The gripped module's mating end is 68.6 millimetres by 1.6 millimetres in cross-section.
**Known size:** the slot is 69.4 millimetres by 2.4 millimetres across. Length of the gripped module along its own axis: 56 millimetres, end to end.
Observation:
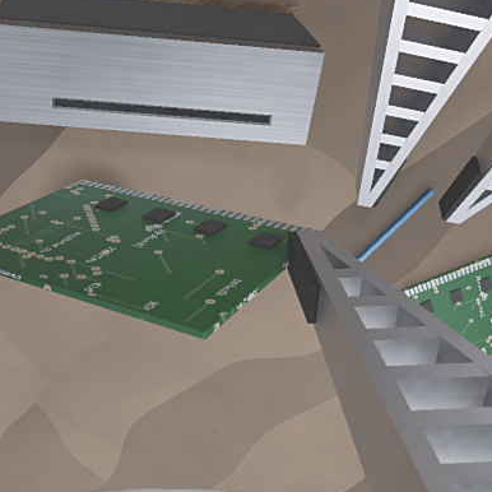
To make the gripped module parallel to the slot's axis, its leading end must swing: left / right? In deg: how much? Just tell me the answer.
left, 33°

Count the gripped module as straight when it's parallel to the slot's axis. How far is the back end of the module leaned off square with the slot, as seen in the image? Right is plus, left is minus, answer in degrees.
-33°

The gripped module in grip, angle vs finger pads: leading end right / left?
right

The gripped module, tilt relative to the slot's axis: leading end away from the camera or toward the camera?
away

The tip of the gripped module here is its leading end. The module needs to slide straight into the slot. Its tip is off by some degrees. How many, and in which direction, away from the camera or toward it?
12 degrees, away from the camera.

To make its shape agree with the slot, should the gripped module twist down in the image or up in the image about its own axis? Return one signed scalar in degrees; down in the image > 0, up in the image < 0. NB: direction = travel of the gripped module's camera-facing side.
7

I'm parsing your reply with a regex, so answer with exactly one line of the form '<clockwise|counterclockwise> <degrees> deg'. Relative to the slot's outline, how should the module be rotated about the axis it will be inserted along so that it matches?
clockwise 7 deg

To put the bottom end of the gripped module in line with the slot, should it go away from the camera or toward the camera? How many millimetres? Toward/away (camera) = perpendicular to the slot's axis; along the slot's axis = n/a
toward, 4 mm

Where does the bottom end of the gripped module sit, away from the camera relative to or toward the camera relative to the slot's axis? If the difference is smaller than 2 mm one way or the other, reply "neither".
away
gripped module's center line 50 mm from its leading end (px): [70, 277]
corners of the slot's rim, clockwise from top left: [56, 99], [268, 116], [267, 123], [55, 106]
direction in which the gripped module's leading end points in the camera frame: [0.54, -0.36, 0.76]
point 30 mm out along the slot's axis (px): [168, 146]
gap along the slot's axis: 62 mm
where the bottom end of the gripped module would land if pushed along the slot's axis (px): [176, 122]
